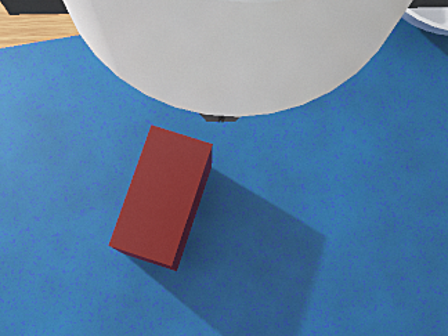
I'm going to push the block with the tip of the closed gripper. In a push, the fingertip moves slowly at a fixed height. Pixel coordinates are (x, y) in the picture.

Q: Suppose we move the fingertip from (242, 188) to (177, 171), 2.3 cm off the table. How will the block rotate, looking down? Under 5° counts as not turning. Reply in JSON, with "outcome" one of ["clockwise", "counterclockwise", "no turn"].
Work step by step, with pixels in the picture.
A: In the picture, it goes mostly left.
The center of mass is at (164, 202).
The push's line passes above the center of mass.
Pushing left, above the center of mass, turns it counterclockwise.
Answer: {"outcome": "counterclockwise"}
